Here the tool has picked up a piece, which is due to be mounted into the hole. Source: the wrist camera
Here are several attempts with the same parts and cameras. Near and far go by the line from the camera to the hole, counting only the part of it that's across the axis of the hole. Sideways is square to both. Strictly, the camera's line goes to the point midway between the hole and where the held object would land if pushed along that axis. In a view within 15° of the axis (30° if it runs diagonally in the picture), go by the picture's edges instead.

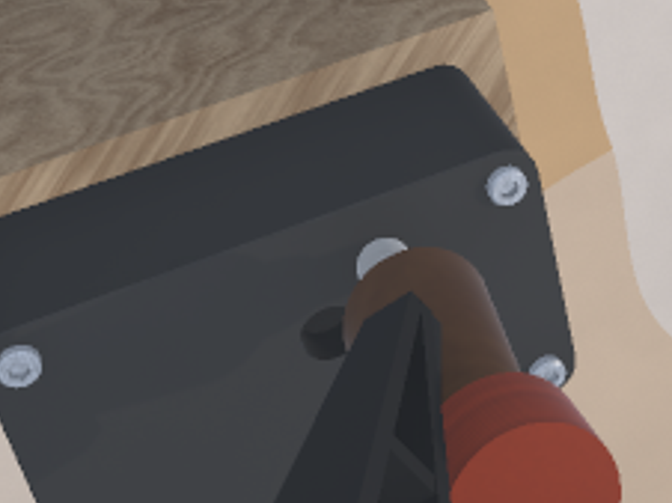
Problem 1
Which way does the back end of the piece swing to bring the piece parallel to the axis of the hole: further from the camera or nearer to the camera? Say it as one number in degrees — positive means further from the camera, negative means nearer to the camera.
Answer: 10
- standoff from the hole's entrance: 1 mm

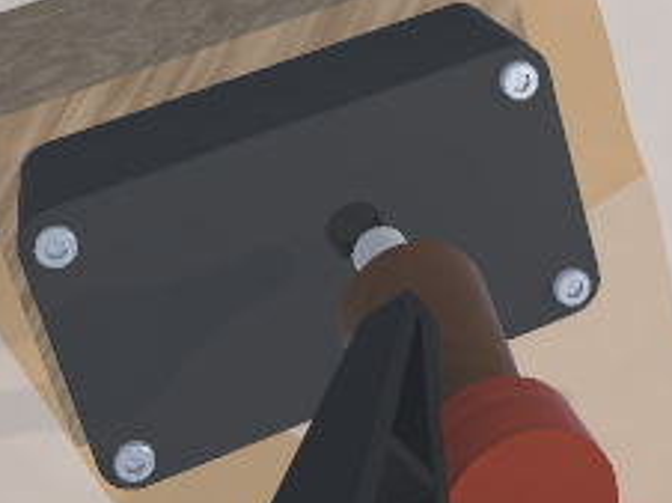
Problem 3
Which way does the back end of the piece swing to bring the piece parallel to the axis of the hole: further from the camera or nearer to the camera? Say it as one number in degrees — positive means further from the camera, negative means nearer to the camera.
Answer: -2
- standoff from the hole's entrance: 11 mm
